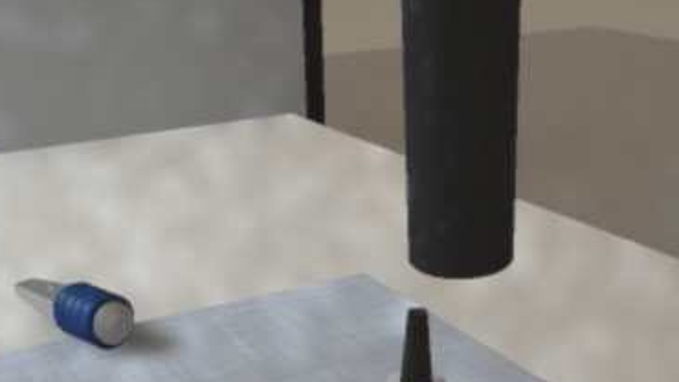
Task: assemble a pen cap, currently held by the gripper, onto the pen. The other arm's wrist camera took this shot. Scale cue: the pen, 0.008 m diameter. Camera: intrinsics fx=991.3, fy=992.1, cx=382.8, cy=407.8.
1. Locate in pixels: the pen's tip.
(417, 311)
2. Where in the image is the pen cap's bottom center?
(460, 260)
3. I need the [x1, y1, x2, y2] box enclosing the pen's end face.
[407, 307, 427, 315]
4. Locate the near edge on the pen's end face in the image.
(417, 315)
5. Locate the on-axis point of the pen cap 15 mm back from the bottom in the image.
(460, 119)
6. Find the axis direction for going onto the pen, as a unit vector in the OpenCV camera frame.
[0.00, 0.88, 0.48]
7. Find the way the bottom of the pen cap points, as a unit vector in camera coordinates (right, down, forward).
[0.04, 0.86, 0.50]
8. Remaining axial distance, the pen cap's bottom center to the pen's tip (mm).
8 mm
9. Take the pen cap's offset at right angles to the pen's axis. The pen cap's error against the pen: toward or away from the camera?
Toward
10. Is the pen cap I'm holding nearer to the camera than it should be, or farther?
It's nearer than it should be.
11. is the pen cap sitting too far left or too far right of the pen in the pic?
too far right
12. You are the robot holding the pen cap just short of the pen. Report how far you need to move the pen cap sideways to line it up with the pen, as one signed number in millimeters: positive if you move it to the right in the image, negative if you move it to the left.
-5 mm
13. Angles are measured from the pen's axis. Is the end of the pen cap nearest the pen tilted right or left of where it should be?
right
